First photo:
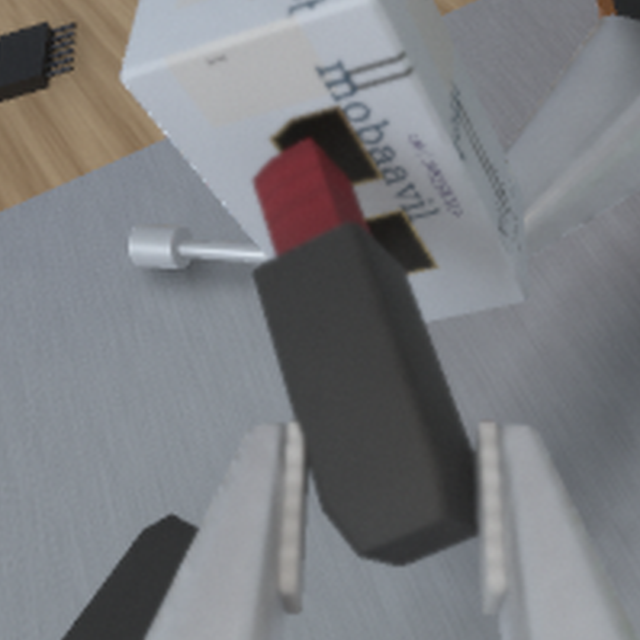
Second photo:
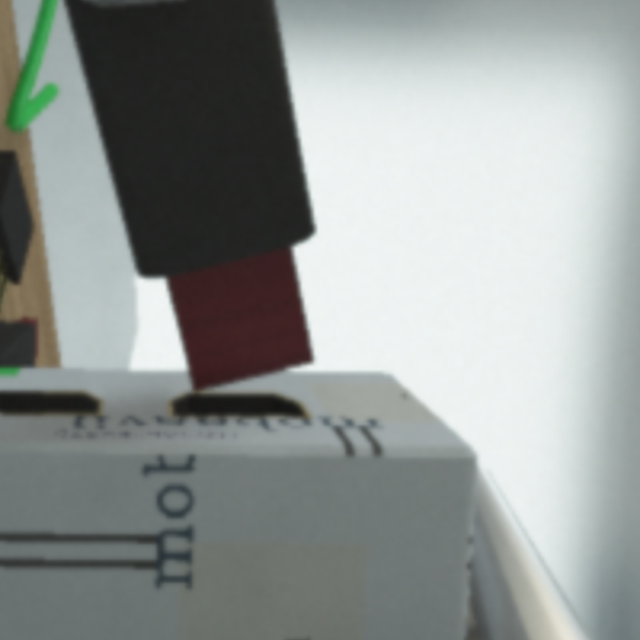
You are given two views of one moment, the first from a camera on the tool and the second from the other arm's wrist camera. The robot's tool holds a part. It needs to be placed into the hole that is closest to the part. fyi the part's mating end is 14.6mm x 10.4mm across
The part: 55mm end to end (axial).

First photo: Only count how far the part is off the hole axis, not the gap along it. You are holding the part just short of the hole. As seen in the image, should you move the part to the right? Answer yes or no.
Yes
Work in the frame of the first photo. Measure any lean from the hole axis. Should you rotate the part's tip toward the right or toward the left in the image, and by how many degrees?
Toward the right, 20°
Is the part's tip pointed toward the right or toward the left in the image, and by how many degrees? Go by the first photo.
Toward the left, 20°
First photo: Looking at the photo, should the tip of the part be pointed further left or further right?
It should be pointed further right.
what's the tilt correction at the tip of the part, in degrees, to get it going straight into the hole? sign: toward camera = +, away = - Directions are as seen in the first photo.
-6°
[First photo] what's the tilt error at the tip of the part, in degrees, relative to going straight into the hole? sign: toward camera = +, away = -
+6°
